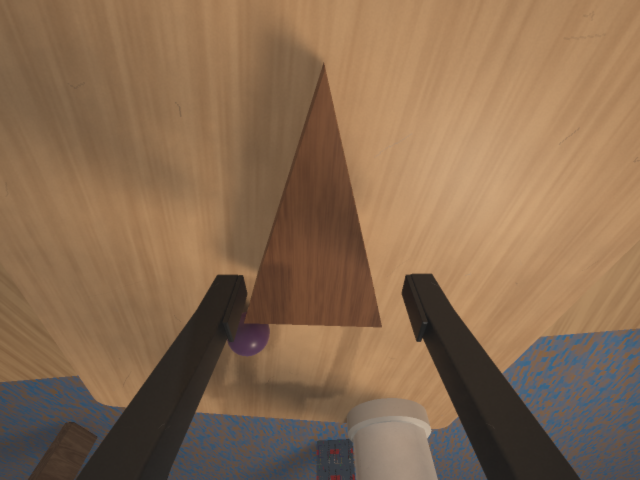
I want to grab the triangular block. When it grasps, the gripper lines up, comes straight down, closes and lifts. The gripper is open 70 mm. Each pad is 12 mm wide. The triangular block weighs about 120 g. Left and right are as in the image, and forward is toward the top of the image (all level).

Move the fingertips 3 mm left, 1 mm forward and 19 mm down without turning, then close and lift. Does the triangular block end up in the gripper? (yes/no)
yes

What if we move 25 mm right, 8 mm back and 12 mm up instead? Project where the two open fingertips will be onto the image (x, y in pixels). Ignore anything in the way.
(301, 317) and (465, 317)
